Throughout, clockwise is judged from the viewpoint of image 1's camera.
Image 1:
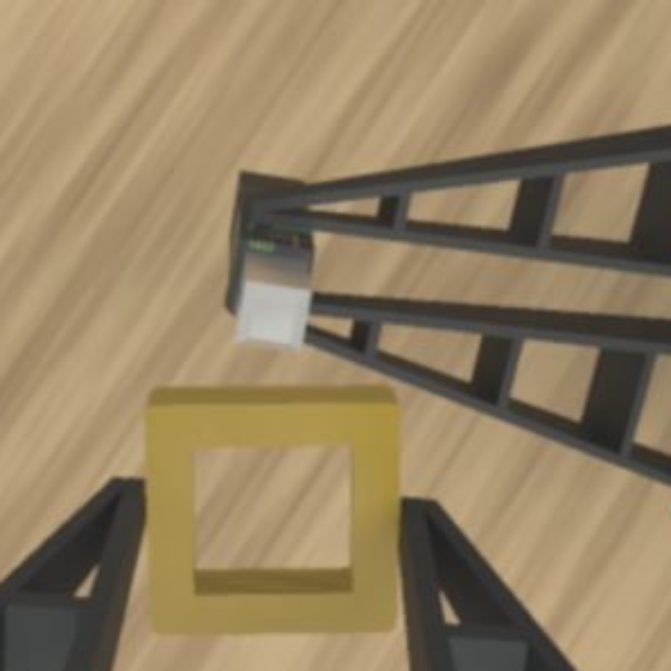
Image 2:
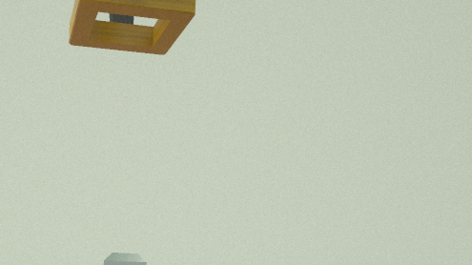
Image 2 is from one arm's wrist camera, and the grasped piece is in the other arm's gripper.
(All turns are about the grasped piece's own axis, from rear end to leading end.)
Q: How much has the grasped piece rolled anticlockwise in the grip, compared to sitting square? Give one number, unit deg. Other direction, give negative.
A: +3.6
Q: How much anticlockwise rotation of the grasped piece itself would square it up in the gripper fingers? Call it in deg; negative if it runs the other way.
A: -3.6
